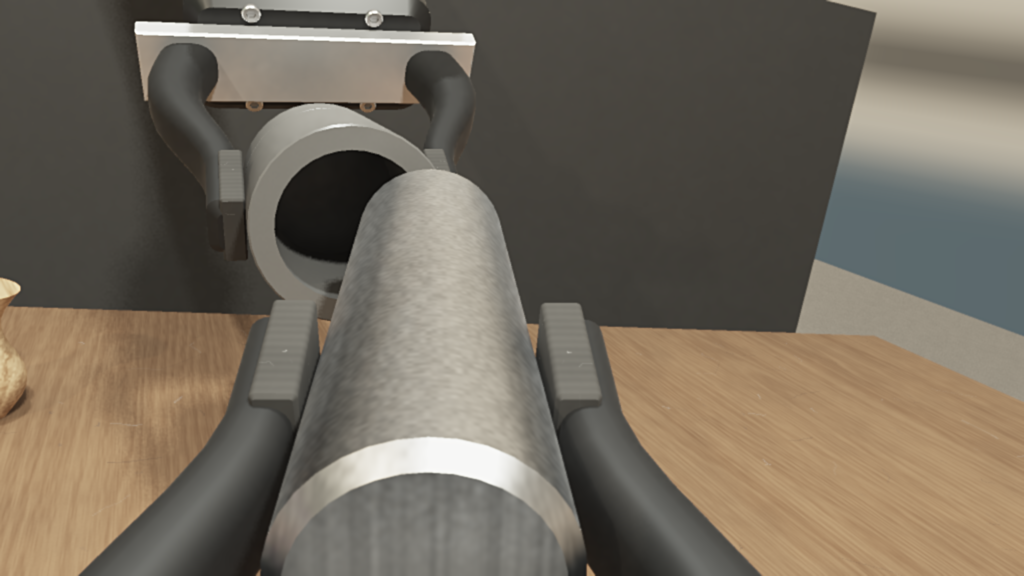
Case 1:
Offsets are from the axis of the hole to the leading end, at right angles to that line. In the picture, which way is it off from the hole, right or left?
right
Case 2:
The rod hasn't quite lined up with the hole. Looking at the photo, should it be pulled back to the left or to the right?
It should be pulled back to the left.
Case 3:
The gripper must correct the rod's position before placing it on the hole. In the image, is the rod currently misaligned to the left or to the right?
To the right
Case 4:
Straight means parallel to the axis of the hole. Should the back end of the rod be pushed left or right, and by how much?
Right, 13°
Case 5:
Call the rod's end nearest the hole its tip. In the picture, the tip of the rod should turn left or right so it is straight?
left
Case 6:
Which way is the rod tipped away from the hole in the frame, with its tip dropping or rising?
rising
